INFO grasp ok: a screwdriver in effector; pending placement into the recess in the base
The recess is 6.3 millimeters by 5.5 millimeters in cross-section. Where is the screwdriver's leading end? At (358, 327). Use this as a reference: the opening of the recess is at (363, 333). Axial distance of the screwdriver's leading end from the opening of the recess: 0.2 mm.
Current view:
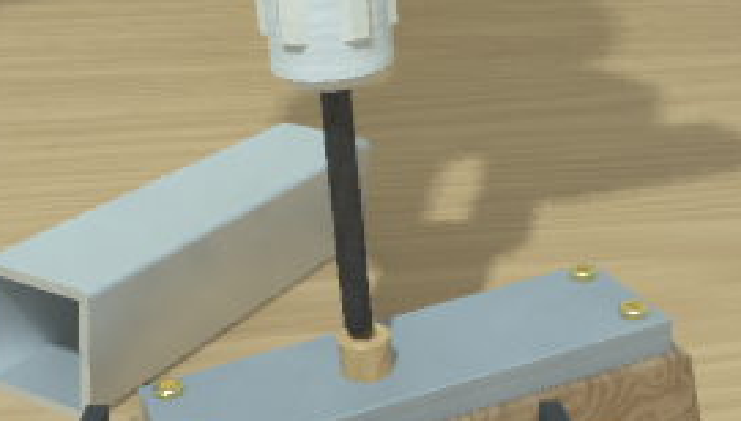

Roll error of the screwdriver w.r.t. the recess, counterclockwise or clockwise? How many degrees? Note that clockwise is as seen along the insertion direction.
Can't tell exactly from this view: probably between 32 degrees clockwise and 11 degrees counterclockwise. A closer look or another angle would help.
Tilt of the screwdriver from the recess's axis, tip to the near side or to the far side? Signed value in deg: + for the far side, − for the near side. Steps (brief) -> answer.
If it were straight, the screwdriver would be seen about 61° from end-on
It's seen about 61° from end-on
Its tail end leans 61 - 61 = 0°
=> 0
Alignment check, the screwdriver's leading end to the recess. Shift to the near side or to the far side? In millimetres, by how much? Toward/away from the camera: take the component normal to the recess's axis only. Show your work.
Tip at (358, 327), recess at (363, 333)
Gap along the axis ≈ 0.2 mm
Pushed straight in, it lands at (358, 328)
Its miss has a component of 5.8 px to the far side
Scale that way ≈ 2.48 px/mm
Offset = 5.8 / 2.48 = 2.3 mm
=> 2.3 mm to the near side
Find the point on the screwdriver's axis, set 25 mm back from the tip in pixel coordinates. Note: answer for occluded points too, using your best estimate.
(347, 215)
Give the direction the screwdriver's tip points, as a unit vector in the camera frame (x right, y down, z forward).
[0.11, 0.92, 0.38]
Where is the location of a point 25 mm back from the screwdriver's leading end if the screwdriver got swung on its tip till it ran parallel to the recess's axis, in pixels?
(346, 215)
